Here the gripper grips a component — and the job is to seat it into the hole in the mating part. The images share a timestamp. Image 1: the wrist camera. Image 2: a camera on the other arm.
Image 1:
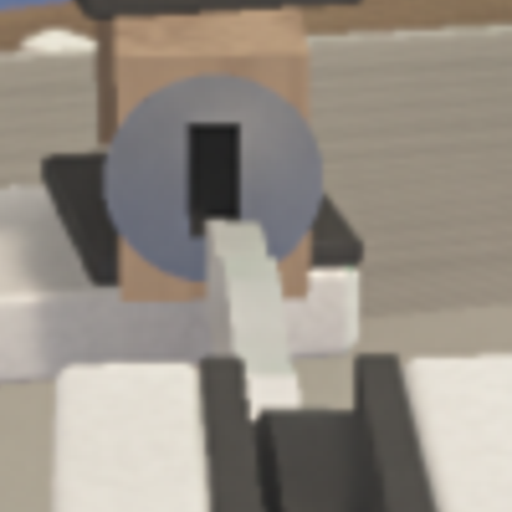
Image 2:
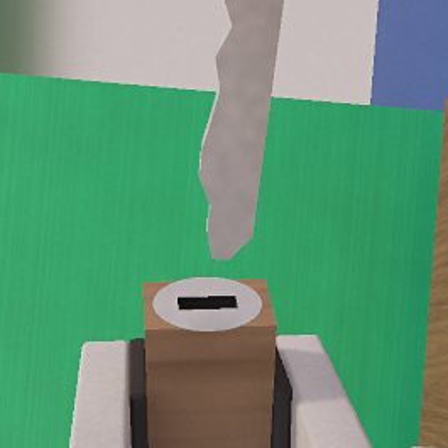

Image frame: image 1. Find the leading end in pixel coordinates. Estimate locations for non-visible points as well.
(231, 237)
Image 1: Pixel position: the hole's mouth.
(214, 180)
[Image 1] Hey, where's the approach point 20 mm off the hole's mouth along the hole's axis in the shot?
(228, 307)
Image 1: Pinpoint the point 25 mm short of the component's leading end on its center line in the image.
(271, 461)
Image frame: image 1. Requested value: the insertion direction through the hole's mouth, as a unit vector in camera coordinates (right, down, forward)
[-0.05, -0.40, 0.91]
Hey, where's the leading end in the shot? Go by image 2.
(219, 254)
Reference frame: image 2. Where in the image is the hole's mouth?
(207, 303)
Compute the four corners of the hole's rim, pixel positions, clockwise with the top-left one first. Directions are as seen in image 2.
(177, 297), (235, 295), (238, 308), (178, 310)
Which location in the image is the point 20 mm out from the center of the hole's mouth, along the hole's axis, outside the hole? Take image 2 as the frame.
(208, 133)
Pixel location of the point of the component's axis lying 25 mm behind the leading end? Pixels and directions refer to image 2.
(246, 22)
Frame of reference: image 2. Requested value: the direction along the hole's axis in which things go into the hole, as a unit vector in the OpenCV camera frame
[-0.01, 0.83, 0.55]
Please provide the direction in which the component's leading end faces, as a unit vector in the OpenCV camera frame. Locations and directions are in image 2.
[-0.10, 0.85, 0.51]
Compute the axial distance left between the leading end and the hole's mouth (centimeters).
0.6 cm
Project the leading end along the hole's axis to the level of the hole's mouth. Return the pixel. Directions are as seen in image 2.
(219, 299)
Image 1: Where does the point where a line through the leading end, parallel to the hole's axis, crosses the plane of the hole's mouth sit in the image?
(227, 203)
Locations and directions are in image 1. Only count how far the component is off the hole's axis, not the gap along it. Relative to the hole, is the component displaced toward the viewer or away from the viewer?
Away from the viewer
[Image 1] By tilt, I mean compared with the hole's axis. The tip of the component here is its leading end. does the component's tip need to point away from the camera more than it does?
yes
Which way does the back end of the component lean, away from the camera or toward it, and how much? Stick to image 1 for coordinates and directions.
Away from the camera, 5.5 degrees.
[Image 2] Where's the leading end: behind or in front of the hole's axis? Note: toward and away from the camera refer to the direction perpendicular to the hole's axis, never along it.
Behind
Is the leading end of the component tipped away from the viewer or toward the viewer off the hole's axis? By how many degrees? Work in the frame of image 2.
Toward, 2.5 deg
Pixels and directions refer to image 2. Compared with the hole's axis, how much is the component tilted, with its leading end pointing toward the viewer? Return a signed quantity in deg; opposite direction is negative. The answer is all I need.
2.5
